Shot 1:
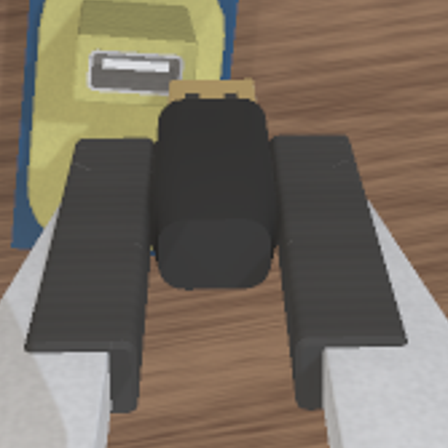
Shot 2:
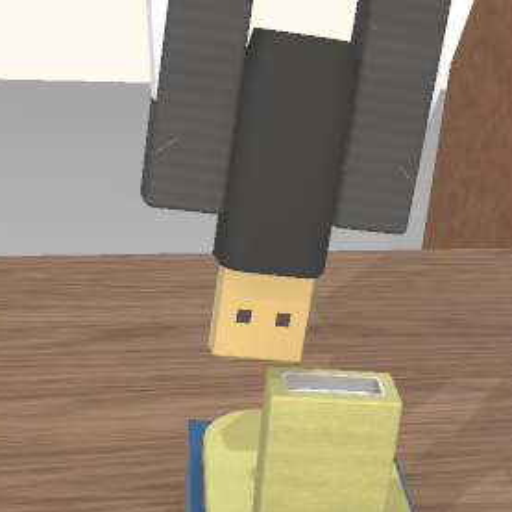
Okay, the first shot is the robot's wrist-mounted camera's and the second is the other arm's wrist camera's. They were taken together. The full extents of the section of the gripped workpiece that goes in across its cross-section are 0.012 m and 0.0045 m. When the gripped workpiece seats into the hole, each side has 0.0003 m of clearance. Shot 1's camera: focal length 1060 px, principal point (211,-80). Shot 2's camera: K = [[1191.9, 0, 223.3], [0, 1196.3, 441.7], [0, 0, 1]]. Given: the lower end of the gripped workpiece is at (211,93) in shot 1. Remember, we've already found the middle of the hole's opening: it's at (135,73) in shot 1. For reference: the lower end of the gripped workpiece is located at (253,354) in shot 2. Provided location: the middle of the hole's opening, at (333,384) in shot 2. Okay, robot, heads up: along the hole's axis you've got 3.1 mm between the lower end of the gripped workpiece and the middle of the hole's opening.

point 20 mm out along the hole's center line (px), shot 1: (138,120)
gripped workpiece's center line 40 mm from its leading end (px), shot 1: (214,250)
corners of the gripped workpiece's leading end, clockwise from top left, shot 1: (169,79), (253,78), (253,107), (170,108)
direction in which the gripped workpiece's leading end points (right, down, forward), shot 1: [-0.01, -0.26, 0.97]
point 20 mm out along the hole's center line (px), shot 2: (351,241)
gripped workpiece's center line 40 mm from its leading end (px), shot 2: (302,42)
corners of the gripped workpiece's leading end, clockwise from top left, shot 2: (207,345), (293,353), (300,363), (212,355)
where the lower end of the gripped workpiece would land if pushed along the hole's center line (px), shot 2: (251,375)
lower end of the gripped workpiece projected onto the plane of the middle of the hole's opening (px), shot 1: (209,86)

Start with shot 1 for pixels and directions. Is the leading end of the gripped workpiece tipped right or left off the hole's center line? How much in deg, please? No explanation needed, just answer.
right, 6°

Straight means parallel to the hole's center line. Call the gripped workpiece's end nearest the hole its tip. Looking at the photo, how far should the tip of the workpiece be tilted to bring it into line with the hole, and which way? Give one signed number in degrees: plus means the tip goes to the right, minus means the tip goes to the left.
-6°

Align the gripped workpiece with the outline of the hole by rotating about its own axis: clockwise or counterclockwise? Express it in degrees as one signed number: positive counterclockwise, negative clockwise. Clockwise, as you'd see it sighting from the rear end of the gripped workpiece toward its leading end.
-7

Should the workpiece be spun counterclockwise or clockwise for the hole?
Clockwise

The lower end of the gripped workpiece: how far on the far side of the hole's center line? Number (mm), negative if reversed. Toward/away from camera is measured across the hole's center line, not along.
4.1

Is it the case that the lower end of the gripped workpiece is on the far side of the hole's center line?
yes

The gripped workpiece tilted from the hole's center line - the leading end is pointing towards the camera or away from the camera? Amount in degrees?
towards, 5°

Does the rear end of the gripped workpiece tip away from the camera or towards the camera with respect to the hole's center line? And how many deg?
away, 5°
